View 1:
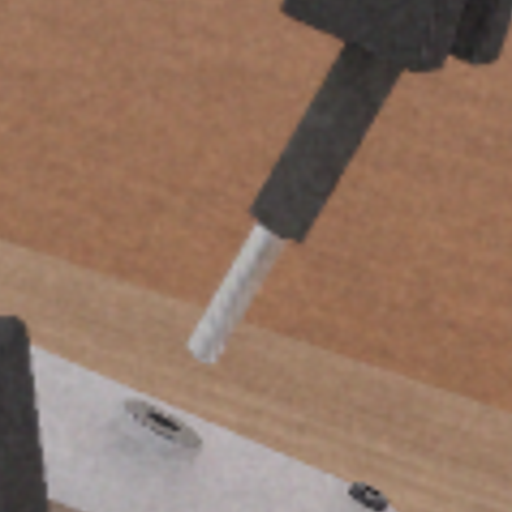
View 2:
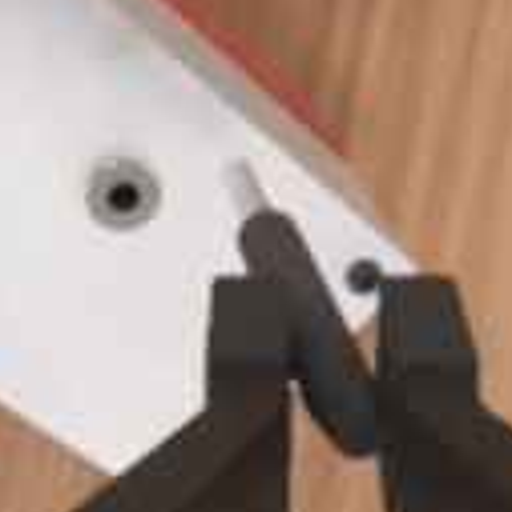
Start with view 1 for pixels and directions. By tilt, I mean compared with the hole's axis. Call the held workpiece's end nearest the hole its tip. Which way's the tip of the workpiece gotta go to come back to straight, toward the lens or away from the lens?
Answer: Toward
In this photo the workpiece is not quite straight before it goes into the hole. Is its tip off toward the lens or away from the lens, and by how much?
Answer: Away from the lens, 2°
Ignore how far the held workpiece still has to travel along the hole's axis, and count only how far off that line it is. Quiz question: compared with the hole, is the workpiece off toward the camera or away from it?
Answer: Away from it
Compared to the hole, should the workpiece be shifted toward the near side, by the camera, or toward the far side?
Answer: Toward the near side, 13.8 mm.
